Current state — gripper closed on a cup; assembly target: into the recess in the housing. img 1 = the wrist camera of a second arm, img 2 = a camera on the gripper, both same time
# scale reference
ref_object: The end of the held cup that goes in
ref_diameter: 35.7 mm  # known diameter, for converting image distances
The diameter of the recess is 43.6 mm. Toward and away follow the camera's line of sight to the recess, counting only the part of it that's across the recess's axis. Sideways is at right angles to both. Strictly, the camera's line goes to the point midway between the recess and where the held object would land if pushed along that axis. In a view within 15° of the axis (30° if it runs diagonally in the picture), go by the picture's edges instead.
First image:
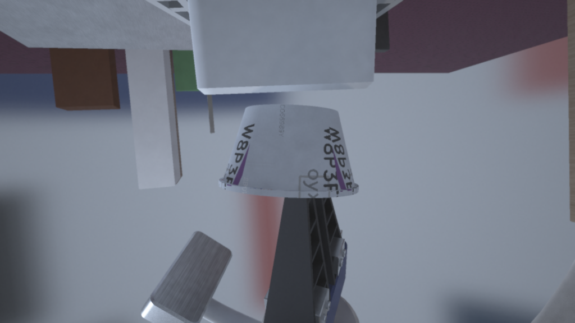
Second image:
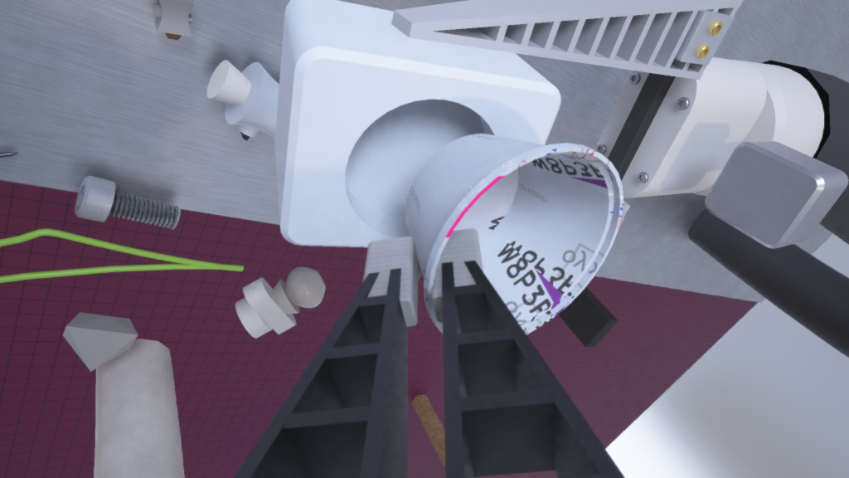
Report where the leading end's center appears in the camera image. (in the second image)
[464, 196]

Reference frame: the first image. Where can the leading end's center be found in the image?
[291, 111]

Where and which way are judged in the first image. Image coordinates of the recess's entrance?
[288, 88]

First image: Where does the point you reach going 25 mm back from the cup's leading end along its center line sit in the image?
[289, 175]

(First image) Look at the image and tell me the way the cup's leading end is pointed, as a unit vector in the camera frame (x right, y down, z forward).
[0.04, -1.00, -0.05]

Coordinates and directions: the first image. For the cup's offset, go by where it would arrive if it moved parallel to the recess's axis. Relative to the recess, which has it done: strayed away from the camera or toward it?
toward

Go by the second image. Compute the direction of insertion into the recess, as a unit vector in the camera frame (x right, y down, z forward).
[-0.25, -0.60, 0.76]

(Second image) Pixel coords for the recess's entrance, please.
[424, 175]

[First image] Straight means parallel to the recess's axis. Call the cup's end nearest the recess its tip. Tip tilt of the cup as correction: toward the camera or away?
As correction, the tip should be tilted 12° toward the camera.

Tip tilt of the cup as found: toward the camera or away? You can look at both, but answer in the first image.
As found, the tip is tilted 12° away from the camera.

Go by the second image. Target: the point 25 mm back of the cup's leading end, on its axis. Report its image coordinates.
[520, 246]

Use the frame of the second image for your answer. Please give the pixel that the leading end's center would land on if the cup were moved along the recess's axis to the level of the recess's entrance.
[455, 180]

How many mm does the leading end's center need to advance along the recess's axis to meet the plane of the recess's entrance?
8 mm

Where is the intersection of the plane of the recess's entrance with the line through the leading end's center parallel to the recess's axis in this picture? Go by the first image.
[291, 89]

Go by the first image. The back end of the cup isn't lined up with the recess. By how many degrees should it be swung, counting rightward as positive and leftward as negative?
+4°

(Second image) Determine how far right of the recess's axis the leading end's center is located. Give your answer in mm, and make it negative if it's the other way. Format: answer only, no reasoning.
7

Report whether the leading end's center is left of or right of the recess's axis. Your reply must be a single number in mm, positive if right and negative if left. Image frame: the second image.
7
